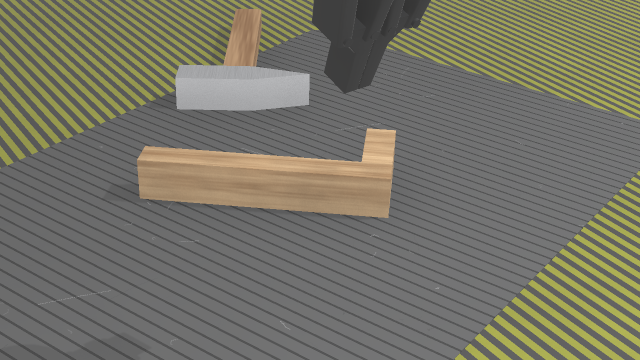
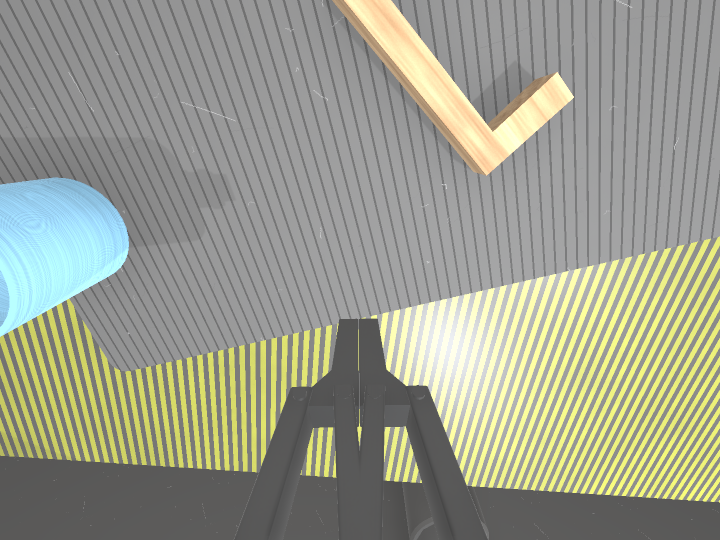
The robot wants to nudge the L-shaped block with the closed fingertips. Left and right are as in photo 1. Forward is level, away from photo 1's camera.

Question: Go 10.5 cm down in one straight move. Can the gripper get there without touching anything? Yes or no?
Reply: Yes
